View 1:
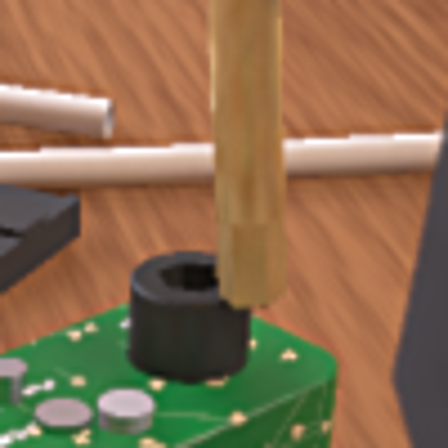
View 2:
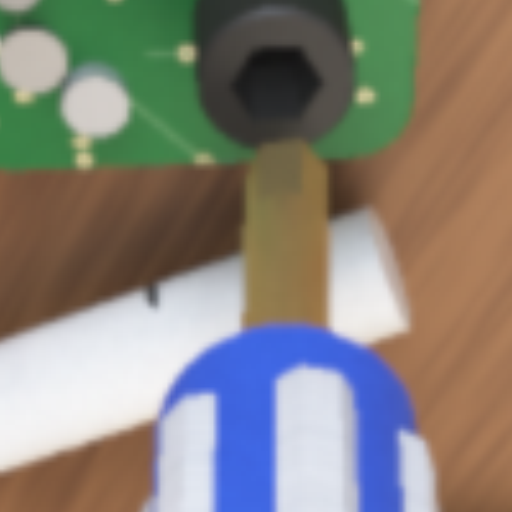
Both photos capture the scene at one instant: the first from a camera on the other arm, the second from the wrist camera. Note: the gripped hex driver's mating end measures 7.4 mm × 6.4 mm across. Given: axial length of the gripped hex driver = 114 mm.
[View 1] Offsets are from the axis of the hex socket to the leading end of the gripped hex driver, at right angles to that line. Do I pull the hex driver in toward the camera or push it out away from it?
Push it out away from the camera, 5.1 mm.
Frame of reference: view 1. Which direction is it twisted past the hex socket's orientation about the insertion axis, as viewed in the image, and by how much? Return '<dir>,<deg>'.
counterclockwise,10
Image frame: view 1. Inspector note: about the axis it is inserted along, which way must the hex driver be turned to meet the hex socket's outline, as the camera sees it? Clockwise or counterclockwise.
clockwise
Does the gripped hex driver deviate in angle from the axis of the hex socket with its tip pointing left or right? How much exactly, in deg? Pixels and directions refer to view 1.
6° right
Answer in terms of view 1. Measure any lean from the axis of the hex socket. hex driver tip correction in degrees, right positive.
-6
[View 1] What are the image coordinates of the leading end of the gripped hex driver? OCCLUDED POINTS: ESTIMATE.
(252, 296)
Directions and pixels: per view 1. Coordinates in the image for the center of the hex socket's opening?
(192, 276)
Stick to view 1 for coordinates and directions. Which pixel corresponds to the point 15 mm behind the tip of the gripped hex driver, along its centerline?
(249, 167)
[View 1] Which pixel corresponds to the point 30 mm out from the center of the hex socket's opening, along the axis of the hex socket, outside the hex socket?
(209, 12)
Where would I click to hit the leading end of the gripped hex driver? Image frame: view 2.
(286, 171)
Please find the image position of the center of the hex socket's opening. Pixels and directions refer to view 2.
(276, 84)
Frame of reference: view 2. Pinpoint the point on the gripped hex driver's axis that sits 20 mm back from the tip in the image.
(286, 294)
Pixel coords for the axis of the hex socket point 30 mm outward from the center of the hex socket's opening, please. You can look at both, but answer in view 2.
(301, 297)
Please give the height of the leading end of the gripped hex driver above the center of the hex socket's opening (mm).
0.4
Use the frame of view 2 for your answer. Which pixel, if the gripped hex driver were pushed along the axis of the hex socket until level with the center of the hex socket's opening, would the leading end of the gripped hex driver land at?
(286, 169)
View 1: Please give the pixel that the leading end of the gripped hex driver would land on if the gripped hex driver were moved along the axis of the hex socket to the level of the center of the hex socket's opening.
(252, 300)
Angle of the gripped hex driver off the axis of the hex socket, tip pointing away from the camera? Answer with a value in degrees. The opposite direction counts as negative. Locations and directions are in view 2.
5
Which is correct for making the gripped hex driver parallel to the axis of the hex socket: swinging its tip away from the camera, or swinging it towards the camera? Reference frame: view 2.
Towards
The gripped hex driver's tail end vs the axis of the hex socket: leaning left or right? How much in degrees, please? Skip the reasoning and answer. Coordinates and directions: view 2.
3° left
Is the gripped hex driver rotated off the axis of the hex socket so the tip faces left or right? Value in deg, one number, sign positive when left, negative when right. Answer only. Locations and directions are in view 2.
-3
